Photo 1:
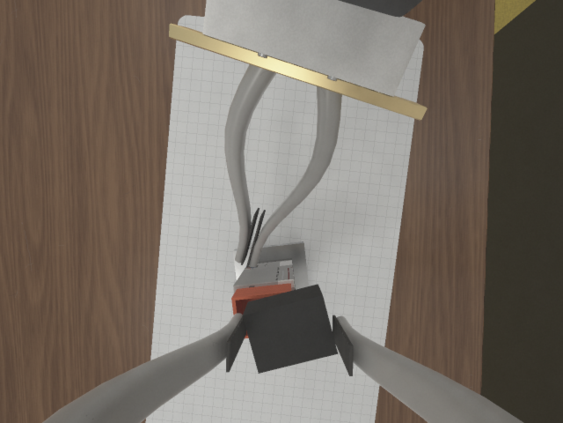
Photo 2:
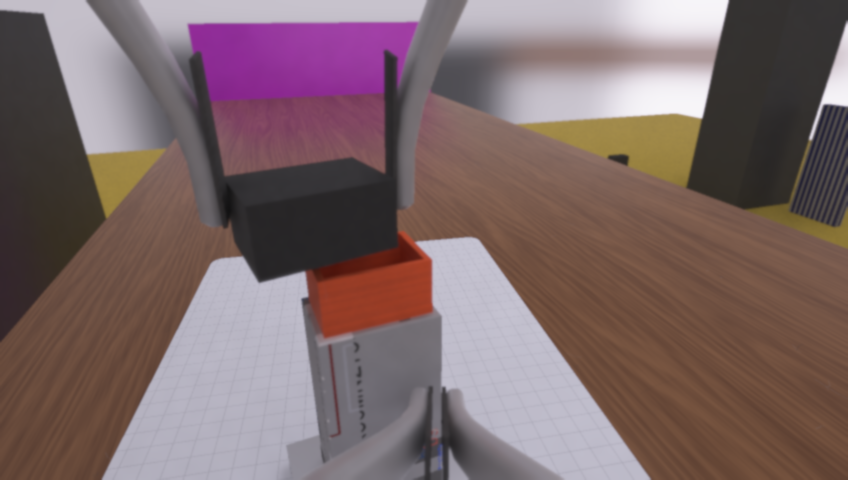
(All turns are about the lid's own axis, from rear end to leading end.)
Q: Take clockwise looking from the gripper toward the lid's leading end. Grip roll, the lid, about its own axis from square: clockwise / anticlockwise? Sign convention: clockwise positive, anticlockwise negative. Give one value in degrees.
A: -16
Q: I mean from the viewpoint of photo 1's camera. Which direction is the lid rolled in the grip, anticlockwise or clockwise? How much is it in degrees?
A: 16 degrees anticlockwise
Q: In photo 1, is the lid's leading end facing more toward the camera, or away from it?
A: Away
